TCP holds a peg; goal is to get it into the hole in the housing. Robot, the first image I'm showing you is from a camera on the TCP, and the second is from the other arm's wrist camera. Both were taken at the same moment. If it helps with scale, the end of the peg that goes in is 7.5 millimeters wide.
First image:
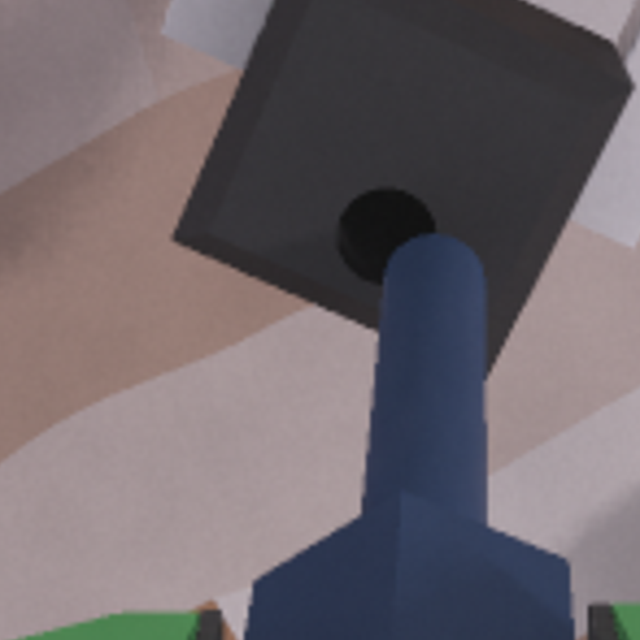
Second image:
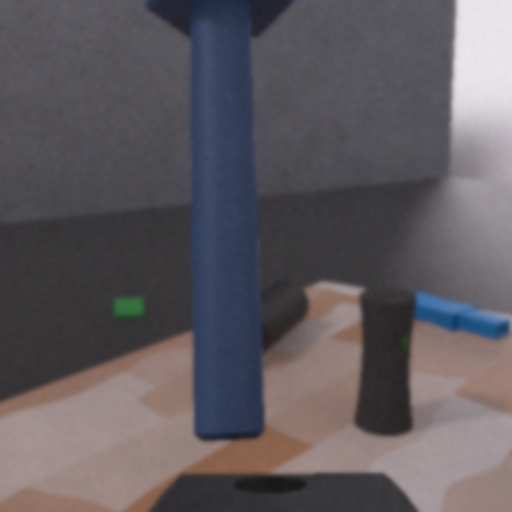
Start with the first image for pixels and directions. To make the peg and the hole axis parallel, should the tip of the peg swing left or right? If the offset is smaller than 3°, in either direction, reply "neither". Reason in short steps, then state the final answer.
Tip at (434, 277)
30 mm back along its center line: (426, 460)
If it were straight, that would be at (433, 408)
The difference has a component of 6.7 px left
At about 16.32 px/mm, that's 6.7 / 16.32 = 0.4 mm
Its rear end leans asin(0.4 / 30) = 1° that way, so its tip points right
=> neither

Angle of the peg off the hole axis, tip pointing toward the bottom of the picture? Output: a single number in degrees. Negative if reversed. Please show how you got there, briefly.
Tip at (434, 277)
30 mm back along its center line: (426, 460)
If it were straight, that would be at (433, 408)
The difference has a component of 53.2 px toward the bottom of the picture
At about 15.25 px/mm, that's 53.2 / 15.25 = 3.5 mm
Its rear end leans asin(3.5 / 30) = 7° that way, so its tip points toward the top of the picture
=> -7

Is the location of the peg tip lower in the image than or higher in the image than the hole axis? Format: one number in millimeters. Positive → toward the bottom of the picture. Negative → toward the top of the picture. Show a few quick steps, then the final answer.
Tip at (434, 277), hole at (386, 237)
Gap along the axis ≈ 4.4 mm
Pushed straight in, it lands at (434, 262)
Its miss has a component of 24.5 px toward the bottom of the picture
Scale that way ≈ 12.67 px/mm
Offset = 24.5 / 12.67 = 1.9 mm
=> +1.9

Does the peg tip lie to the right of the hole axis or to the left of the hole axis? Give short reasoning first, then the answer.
Tip at (434, 277), hole at (386, 237)
Gap along the axis ≈ 4.4 mm
Pushed straight in, it lands at (434, 262)
Its miss has a component of 48.2 px right
Scale that way ≈ 13.11 px/mm
Offset = 48.2 / 13.11 = 3.7 mm
=> Right
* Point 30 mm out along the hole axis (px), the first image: (375, 355)
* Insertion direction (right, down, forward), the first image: [0.03, -0.36, 0.93]
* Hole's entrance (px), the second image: (270, 484)
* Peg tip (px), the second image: (229, 439)
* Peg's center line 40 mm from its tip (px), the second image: (221, 88)
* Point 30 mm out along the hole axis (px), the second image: (268, 195)
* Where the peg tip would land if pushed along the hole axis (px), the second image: (229, 484)

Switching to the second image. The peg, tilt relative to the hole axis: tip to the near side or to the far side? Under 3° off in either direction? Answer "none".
Near side

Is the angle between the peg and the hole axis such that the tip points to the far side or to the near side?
Near side

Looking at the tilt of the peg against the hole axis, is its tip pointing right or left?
Right

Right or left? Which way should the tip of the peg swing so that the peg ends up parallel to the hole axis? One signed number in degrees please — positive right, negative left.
-2
